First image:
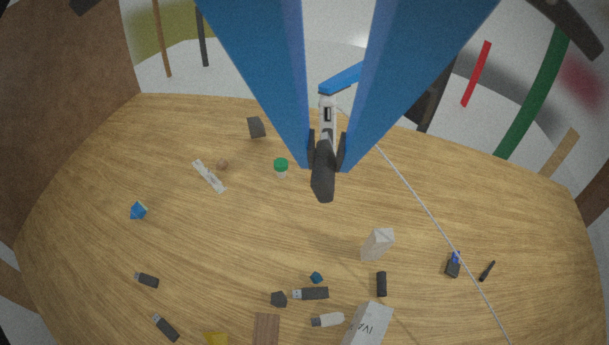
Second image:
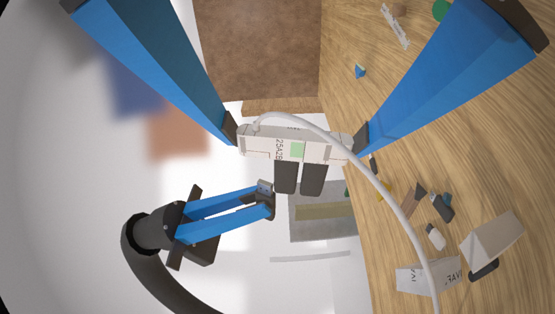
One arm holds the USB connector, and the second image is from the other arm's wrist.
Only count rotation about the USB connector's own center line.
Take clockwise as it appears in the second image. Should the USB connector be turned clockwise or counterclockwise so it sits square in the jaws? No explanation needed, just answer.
counterclockwise
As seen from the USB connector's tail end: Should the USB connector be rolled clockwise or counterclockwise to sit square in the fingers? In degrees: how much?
23.5 degrees clockwise
